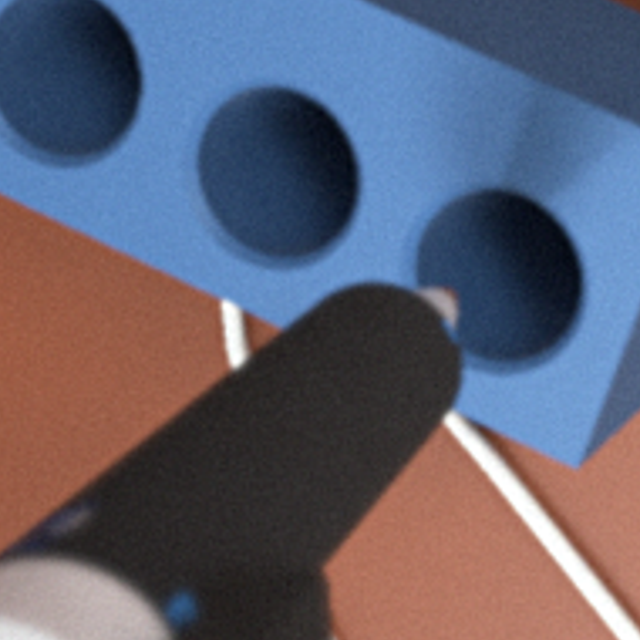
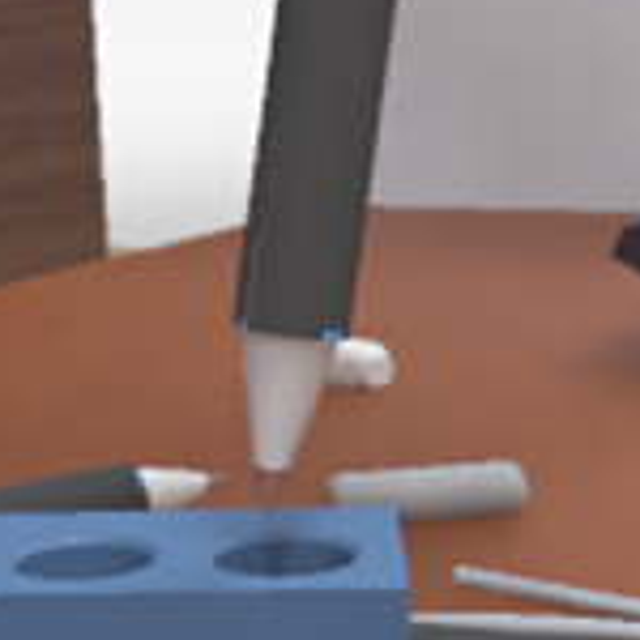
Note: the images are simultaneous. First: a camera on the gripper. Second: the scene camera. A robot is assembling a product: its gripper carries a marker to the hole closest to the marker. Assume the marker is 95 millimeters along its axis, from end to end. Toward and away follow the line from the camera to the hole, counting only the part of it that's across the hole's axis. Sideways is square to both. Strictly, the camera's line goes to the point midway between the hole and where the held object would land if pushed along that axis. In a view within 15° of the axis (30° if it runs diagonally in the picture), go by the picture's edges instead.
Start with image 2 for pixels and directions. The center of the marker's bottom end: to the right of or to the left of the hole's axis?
Left
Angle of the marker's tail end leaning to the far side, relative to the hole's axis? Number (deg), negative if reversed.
4
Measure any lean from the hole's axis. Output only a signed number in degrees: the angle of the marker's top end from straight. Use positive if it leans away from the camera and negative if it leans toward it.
4
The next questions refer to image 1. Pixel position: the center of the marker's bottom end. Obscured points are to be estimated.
(448, 295)
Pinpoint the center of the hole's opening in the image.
(493, 278)
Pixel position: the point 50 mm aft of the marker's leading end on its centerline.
(276, 465)
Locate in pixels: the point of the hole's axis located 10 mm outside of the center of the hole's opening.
(452, 303)
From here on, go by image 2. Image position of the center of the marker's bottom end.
(266, 510)
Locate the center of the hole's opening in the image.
(282, 553)
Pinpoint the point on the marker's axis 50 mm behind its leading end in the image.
(316, 136)
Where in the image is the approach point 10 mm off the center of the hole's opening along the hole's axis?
(279, 480)
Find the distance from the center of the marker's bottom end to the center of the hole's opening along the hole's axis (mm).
6 mm
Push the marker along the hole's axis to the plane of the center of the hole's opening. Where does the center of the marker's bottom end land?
(267, 555)
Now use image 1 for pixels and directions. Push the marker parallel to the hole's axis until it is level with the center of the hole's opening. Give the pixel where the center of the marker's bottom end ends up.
(474, 280)
